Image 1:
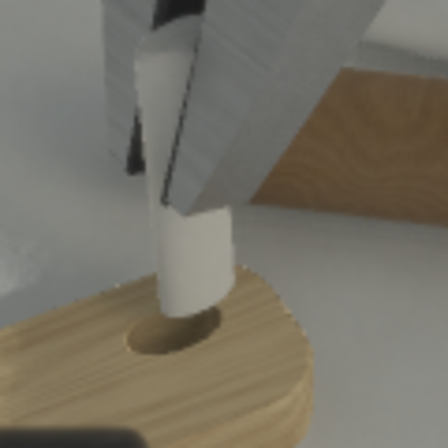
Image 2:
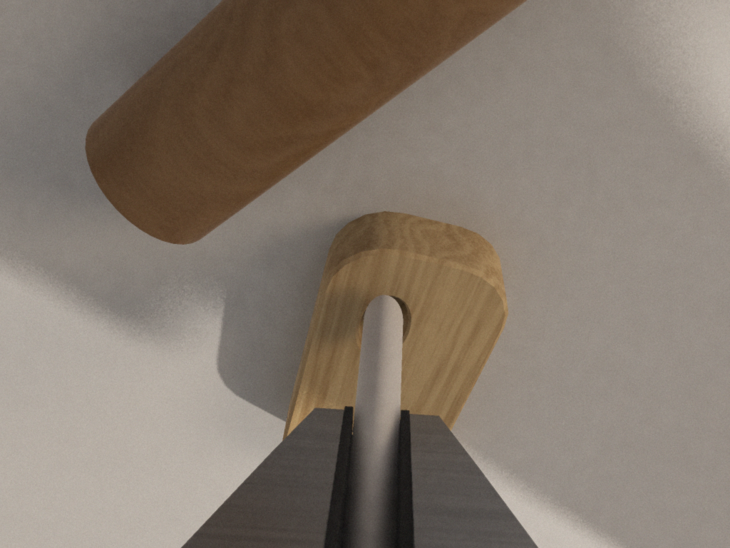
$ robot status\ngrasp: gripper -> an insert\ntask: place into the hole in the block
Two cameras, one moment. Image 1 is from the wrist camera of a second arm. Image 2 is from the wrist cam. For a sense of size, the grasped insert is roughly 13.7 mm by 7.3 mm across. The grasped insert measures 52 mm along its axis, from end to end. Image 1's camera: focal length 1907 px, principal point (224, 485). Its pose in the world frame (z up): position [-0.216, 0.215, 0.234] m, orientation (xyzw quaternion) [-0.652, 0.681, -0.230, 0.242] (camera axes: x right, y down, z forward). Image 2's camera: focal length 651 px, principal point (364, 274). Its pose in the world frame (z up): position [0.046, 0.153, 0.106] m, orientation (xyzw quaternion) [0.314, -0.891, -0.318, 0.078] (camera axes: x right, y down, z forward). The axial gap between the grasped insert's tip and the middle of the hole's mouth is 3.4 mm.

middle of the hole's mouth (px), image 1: (172, 327)
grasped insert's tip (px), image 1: (198, 297)
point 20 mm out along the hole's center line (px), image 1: (166, 236)
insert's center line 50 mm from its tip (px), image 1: (176, 45)
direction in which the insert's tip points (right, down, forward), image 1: [0.05, 0.62, 0.78]
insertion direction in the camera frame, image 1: [0.03, 0.63, 0.78]
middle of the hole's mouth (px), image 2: (383, 327)
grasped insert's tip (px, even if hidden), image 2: (383, 319)
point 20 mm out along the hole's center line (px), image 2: (378, 408)
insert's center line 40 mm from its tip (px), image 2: (370, 518)
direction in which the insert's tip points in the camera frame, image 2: [0.07, -0.63, 0.77]
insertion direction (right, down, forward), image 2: [0.06, -0.62, 0.79]
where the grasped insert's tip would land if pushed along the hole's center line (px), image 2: (384, 307)
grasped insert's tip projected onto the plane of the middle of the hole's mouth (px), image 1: (199, 312)

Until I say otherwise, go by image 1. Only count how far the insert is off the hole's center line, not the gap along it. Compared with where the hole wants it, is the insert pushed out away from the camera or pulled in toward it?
Pushed out

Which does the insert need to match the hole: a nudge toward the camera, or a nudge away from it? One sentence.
It needs a nudge toward the camera.

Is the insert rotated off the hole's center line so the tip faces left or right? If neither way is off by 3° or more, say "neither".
neither

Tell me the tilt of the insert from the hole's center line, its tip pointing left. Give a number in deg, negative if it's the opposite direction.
-1

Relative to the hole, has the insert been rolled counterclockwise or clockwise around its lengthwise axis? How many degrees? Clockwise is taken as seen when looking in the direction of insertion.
counterclockwise, 12°

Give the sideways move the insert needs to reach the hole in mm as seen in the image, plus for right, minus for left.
-4.3 mm

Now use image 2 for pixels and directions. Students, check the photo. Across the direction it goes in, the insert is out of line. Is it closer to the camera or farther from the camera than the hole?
Closer

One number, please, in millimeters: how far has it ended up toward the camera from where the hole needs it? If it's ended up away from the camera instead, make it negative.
+5.2 mm

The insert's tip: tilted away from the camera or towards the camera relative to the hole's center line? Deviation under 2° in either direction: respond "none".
none

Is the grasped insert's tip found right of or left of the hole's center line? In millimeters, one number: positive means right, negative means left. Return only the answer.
0.0
